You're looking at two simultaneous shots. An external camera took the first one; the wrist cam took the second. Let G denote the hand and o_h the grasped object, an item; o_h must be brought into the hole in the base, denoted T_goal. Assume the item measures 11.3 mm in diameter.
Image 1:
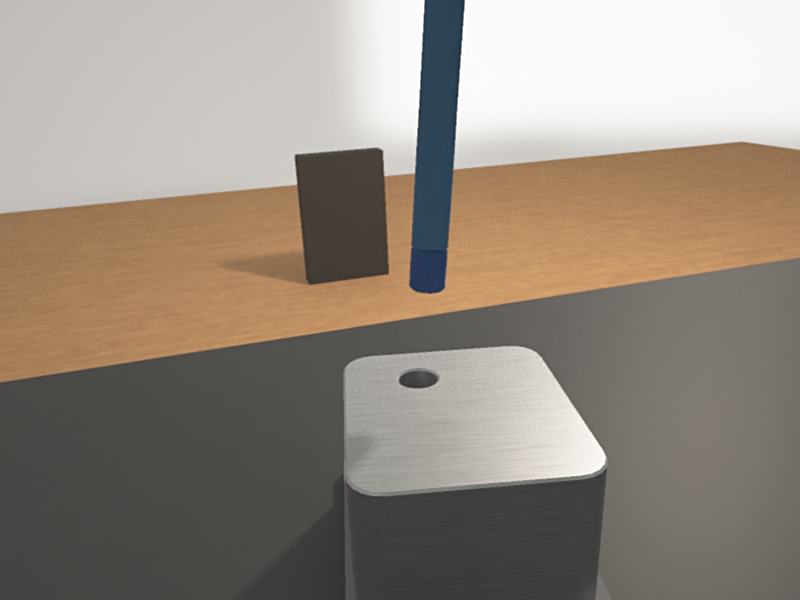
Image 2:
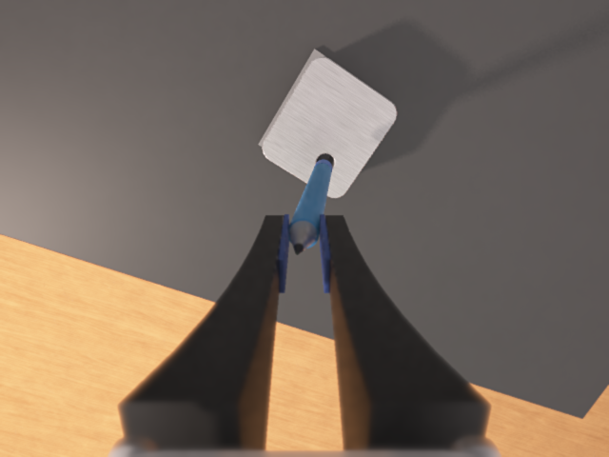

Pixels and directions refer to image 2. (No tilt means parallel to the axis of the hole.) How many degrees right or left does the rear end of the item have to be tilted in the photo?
6° right.
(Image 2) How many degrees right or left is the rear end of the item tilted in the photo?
6° left.
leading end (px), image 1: (426, 289)
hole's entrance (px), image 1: (418, 378)
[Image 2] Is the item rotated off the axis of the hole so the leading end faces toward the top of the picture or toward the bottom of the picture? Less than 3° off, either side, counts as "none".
none
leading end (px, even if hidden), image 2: (323, 168)
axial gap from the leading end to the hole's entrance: 31.1 mm
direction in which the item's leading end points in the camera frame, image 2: [0.10, -0.33, 0.94]
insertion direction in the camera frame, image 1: [0.04, 0.93, 0.35]
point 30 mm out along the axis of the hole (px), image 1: (415, 292)
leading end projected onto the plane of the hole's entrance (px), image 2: (321, 159)
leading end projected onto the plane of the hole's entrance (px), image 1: (429, 377)
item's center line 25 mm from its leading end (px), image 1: (431, 209)
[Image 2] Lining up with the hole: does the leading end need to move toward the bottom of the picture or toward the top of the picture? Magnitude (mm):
down, 2.4 mm
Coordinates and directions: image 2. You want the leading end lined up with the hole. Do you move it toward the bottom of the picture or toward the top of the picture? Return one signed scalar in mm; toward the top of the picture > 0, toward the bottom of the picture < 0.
-2.4
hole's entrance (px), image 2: (325, 162)
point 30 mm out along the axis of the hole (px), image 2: (327, 171)
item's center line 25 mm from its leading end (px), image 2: (320, 176)
